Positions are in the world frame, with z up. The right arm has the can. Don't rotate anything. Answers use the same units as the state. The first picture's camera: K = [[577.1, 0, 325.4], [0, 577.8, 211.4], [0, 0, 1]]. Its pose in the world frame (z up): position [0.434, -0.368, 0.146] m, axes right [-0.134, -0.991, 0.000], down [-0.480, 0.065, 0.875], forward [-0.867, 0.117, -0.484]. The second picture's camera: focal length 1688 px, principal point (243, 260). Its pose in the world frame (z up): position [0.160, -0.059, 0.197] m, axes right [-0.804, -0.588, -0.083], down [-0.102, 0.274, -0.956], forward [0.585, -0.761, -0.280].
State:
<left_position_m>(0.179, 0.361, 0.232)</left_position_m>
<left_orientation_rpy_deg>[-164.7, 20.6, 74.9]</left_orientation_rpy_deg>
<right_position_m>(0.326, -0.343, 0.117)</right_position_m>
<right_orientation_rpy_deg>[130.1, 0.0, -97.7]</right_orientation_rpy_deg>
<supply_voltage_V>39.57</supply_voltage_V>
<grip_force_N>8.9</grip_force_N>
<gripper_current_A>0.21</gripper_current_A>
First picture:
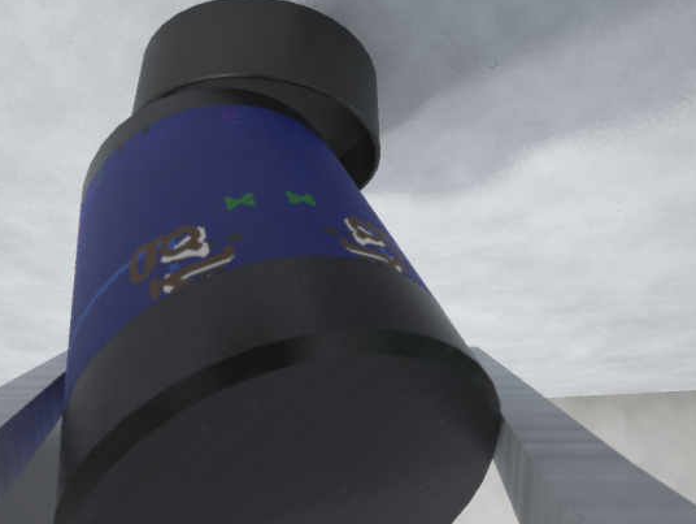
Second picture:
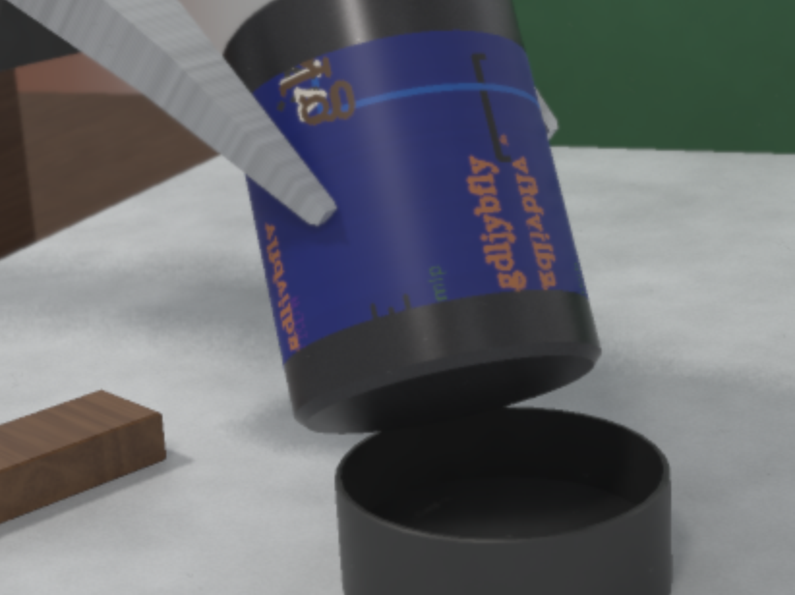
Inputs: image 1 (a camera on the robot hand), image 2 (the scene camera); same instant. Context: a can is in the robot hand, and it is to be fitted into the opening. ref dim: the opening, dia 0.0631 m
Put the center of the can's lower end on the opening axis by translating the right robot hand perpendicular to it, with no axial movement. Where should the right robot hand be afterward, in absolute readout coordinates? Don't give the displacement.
(0.320, -0.350, 0.117)
